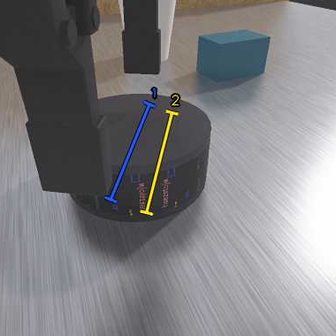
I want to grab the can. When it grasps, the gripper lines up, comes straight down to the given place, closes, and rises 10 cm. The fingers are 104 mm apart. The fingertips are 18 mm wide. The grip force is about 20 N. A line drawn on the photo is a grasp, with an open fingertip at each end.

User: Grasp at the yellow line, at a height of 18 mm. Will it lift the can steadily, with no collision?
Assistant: Yes
